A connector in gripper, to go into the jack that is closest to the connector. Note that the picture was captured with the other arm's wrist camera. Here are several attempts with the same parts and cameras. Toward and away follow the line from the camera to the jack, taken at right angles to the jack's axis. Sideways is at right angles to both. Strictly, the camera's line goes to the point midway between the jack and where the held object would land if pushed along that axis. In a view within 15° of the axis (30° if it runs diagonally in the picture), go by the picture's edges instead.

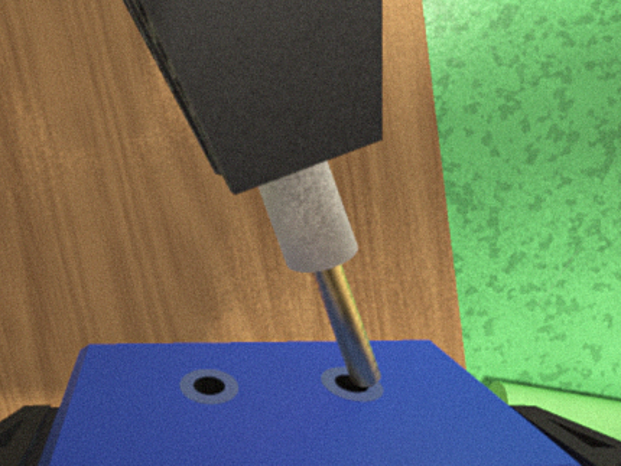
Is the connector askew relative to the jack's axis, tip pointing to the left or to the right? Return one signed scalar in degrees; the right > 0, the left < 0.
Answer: 18.2
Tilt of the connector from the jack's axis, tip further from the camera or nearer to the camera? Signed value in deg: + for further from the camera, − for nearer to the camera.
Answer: 9.1
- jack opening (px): (351, 383)

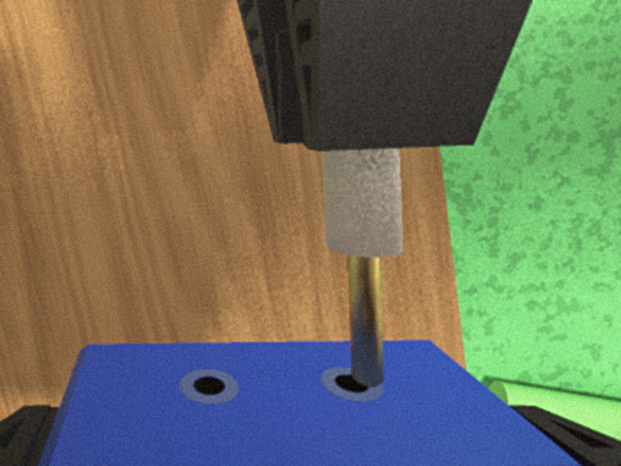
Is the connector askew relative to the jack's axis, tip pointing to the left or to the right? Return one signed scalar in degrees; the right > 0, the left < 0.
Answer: 2.0
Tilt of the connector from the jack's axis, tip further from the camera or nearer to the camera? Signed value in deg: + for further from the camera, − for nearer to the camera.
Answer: 1.0
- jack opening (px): (351, 383)
